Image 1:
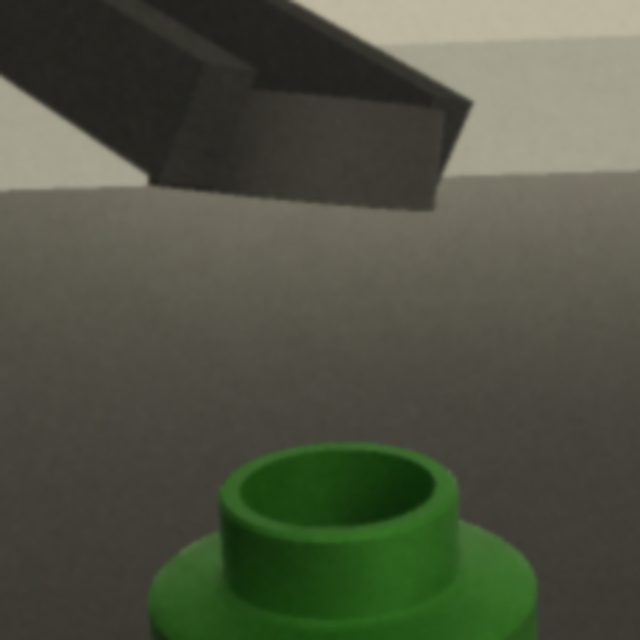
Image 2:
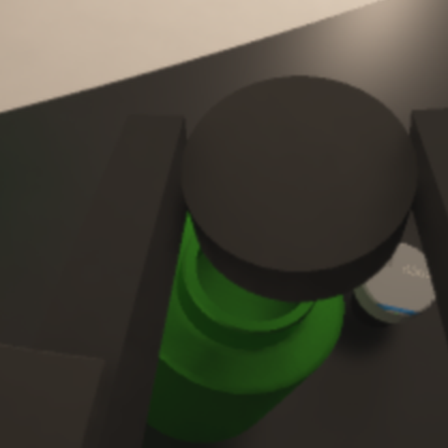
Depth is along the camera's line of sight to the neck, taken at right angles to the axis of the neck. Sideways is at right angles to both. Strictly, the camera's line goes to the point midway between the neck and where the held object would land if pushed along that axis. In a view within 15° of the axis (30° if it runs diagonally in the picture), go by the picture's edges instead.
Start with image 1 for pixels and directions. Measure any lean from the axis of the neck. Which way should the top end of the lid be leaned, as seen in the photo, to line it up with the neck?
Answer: Left
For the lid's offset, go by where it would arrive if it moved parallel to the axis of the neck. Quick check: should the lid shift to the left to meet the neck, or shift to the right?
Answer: It should shift to the right.
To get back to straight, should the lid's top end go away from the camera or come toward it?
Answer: Toward
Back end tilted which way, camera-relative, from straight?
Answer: Away from the camera.
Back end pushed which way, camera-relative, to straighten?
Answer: Toward the camera.
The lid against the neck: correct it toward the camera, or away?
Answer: toward the camera
